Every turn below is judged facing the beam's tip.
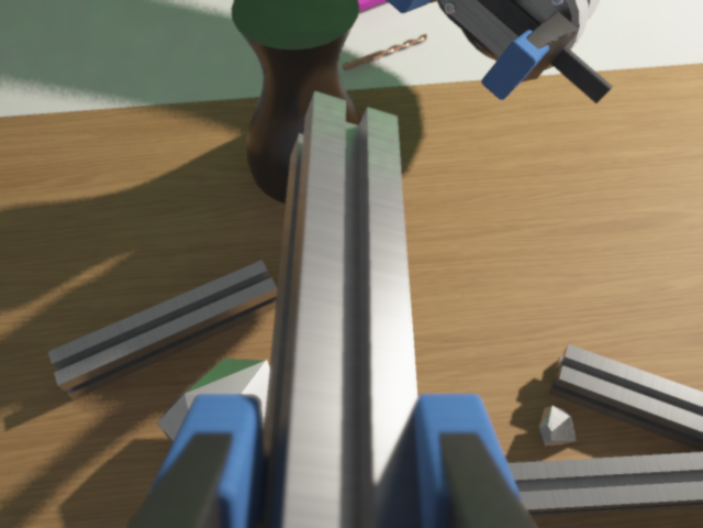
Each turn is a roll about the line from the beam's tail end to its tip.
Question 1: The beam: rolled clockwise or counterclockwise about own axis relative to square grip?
counterclockwise
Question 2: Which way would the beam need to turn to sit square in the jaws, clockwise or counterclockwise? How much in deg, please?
clockwise, 20 degrees
